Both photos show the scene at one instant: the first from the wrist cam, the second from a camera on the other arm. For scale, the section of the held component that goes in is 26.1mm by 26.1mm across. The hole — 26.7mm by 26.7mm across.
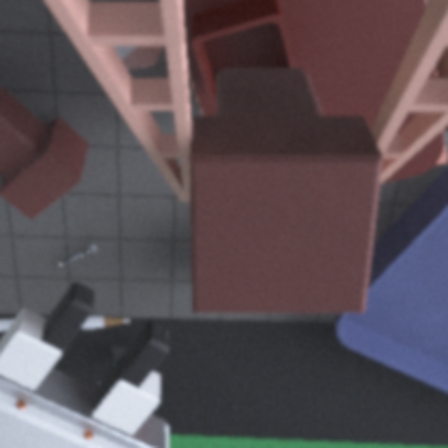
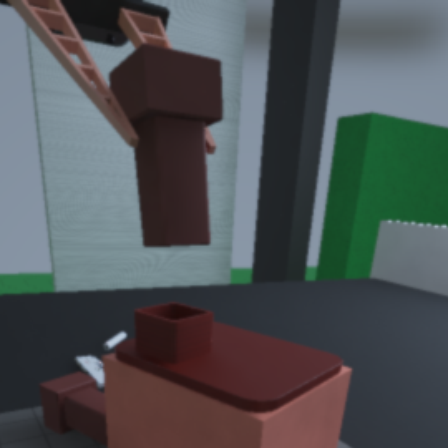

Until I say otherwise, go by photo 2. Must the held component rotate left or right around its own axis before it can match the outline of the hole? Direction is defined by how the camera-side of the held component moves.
Right
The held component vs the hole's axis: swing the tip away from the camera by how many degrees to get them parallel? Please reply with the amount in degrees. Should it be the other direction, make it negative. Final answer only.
6
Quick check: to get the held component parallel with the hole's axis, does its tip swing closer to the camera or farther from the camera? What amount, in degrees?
6 deg farther
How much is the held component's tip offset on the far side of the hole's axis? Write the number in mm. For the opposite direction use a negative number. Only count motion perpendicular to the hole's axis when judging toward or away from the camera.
2.0
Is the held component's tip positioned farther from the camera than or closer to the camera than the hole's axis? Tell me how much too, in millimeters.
2.0 mm farther
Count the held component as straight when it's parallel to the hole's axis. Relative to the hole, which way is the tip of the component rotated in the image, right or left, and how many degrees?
Right, 5 degrees
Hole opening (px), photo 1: (247, 68)
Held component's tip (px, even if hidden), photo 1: (261, 111)
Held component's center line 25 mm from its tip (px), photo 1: (266, 144)
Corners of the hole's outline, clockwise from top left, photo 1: (196, 42), (278, 19), (296, 93), (220, 114)
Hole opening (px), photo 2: (174, 311)
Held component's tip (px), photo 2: (176, 246)
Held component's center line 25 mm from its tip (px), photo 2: (172, 190)
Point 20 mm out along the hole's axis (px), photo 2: (174, 271)
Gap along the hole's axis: 32.1 mm
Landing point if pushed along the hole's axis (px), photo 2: (176, 310)
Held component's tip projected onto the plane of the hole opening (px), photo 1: (254, 65)
